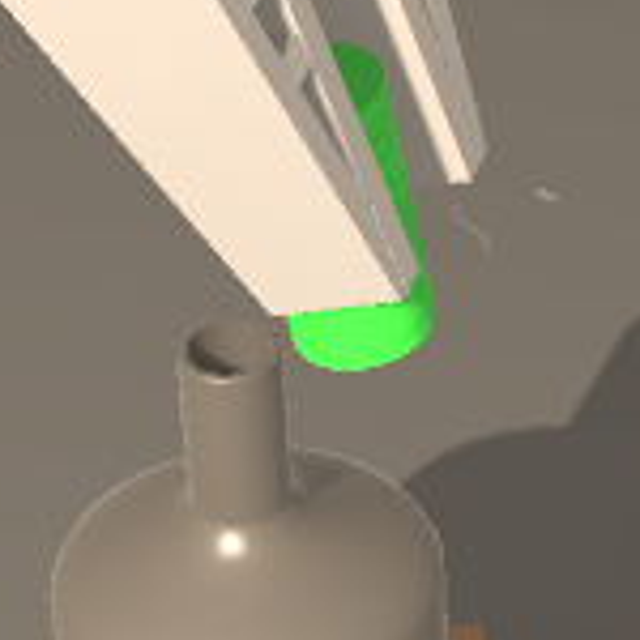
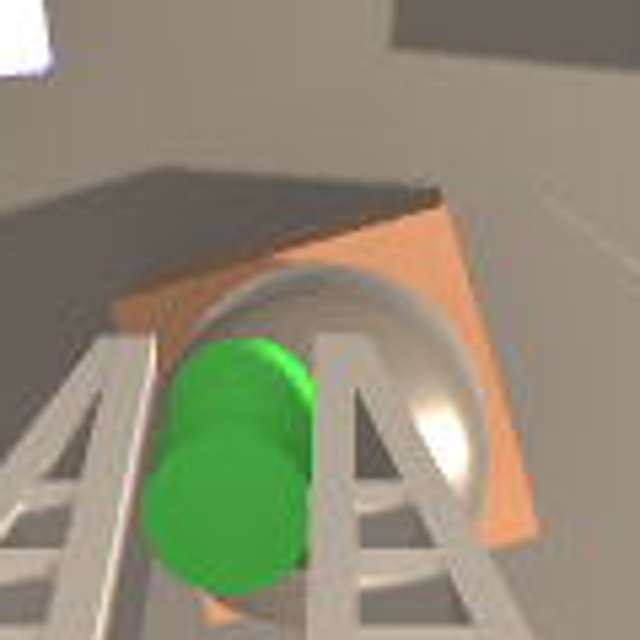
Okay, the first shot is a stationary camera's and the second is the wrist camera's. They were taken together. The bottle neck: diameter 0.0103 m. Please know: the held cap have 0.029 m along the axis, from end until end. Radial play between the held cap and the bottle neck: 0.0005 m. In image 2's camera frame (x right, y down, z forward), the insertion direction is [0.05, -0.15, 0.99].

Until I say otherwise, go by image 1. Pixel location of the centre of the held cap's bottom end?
[364, 325]

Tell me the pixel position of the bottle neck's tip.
[229, 348]

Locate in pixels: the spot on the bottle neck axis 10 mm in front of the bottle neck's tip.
[222, 266]

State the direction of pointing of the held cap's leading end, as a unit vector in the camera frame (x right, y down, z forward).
[0.09, 0.80, 0.60]

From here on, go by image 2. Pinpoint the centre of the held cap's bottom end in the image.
[242, 407]

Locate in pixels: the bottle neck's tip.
[295, 527]

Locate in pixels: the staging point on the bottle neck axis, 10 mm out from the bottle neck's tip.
[288, 553]

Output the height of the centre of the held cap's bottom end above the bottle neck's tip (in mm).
2 mm

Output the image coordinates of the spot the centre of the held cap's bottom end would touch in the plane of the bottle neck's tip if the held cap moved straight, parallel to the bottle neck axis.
[243, 404]

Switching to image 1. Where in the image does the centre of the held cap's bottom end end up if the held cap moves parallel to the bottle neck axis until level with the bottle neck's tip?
[365, 340]

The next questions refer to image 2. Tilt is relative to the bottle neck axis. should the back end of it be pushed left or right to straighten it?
left

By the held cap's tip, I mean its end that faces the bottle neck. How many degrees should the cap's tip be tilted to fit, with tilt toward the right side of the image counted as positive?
3°

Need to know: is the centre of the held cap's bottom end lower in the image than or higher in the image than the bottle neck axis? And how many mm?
Higher, 12 mm

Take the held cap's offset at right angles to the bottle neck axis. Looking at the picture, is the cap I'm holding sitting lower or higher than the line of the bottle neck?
higher

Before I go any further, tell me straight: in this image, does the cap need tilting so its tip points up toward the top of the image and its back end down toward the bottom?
No

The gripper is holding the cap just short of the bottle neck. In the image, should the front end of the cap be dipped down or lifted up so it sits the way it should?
down
